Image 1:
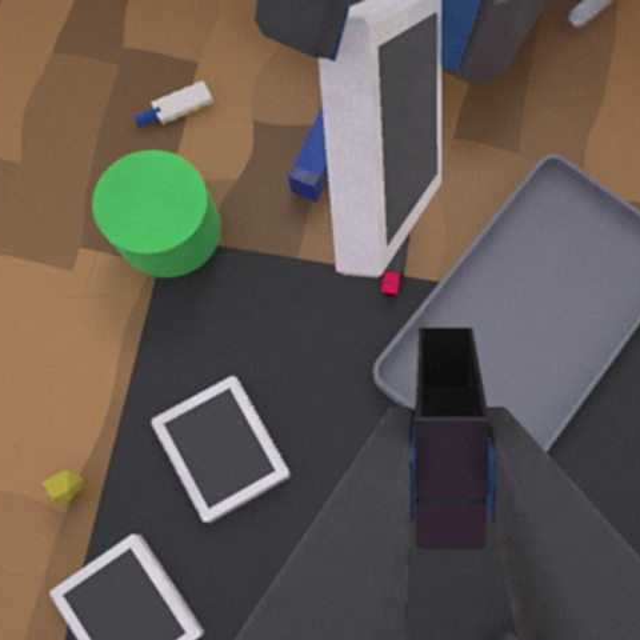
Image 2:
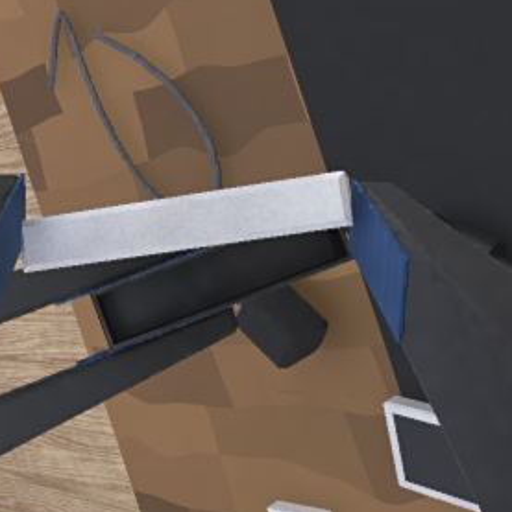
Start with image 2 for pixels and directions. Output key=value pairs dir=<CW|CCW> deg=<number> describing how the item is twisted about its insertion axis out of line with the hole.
dir=CW deg=13

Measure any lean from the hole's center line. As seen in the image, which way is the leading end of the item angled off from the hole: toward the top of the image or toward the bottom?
top

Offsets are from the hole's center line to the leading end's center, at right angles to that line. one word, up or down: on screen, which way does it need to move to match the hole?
down

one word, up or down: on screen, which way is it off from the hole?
up

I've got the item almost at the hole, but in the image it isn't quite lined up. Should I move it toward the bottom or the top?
bottom

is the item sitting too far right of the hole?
no

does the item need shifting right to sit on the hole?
yes

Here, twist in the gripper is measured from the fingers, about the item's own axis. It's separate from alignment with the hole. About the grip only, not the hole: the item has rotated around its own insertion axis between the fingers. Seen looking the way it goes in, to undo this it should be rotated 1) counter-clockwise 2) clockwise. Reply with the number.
2

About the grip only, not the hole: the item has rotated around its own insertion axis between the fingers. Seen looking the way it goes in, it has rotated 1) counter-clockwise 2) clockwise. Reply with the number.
1

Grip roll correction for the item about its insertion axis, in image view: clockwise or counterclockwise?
clockwise

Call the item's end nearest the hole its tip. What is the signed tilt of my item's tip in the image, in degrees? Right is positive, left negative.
11°

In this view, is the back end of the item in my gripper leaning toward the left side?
Yes
